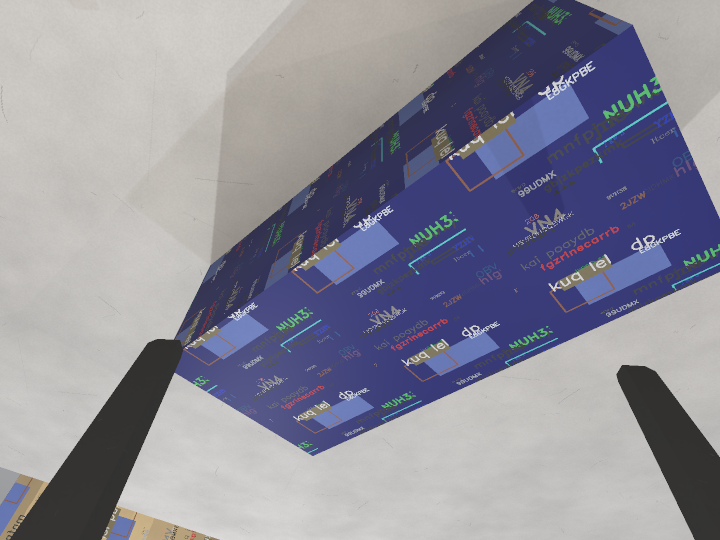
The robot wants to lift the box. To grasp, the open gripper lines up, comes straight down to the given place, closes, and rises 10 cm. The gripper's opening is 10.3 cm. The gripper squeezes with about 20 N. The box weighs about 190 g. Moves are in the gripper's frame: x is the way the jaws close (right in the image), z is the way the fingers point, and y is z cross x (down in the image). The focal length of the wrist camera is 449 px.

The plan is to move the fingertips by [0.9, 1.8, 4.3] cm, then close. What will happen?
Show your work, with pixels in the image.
Open fingertips: [263, 287] and [570, 304]
Their height above the table: 4.9 cm
Way in: a finger hits the box at [599, 320].
Answer: A finger hits the box on the way in.
